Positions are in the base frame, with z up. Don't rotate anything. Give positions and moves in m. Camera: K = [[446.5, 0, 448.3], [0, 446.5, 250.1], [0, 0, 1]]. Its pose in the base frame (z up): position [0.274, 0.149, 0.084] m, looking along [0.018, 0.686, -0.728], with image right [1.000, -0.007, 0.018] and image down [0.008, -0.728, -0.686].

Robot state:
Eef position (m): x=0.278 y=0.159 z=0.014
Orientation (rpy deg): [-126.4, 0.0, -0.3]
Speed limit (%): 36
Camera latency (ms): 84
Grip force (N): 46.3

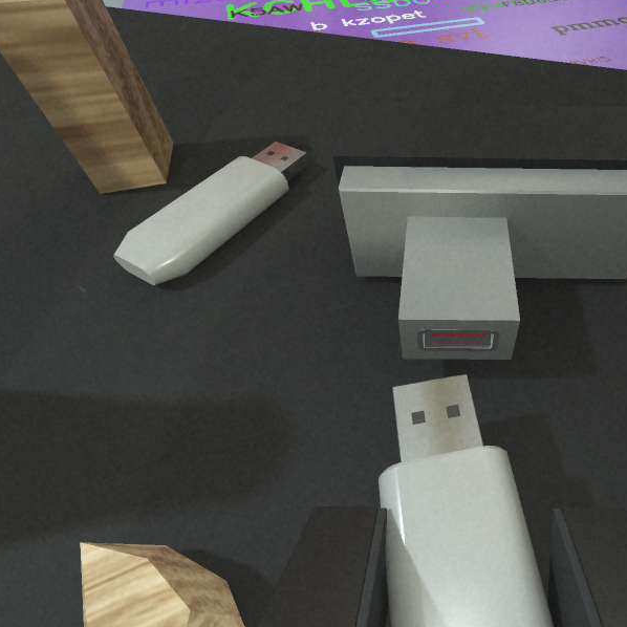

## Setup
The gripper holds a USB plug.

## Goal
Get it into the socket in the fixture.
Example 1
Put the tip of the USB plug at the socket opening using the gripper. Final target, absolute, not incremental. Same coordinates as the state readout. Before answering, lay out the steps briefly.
Now at x=0.278 y=0.159 z=0.014
Move by x=0.005 y=0.009 z=-0.001
x: 0.278 + 0.005 = 0.283
y: 0.159 + 0.009 = 0.168
z: 0.014 - 0.001 = 0.013
Answer: x=0.283 y=0.168 z=0.013
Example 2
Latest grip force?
46.3 N
